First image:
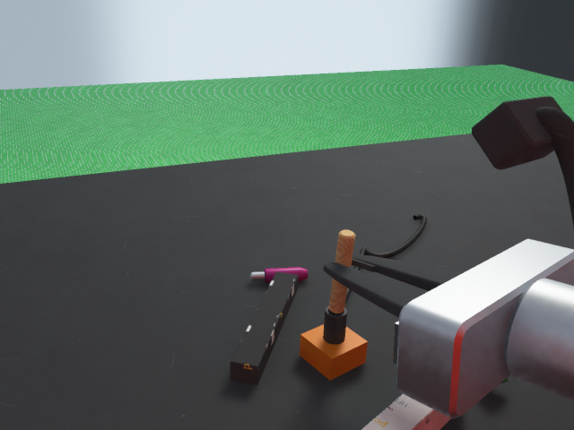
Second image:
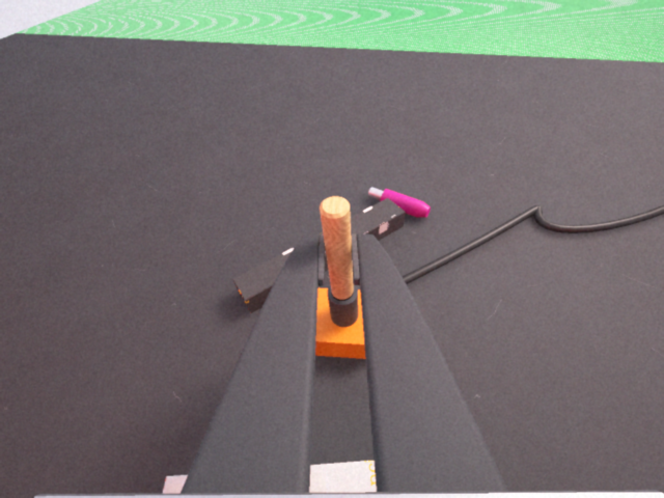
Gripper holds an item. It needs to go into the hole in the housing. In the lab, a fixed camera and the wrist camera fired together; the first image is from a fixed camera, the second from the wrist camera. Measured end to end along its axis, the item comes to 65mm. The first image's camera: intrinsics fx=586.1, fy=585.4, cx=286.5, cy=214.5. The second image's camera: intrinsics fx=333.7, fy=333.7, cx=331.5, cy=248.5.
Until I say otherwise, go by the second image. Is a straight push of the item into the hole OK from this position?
Not yet. Tilt the item's rear end 4 deg further from the camera, pivoting on its leading end. Then push it straight in.
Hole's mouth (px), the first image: (336, 310)
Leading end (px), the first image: (336, 309)
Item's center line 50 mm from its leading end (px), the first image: (344, 251)
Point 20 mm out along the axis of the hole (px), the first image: (338, 287)
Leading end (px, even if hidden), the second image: (342, 290)
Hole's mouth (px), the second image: (342, 291)
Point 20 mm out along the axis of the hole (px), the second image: (340, 268)
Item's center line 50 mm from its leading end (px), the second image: (336, 230)
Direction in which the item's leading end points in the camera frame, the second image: [0.07, 0.60, 0.79]
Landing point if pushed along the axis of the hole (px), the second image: (342, 291)
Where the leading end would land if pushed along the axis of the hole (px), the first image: (336, 310)
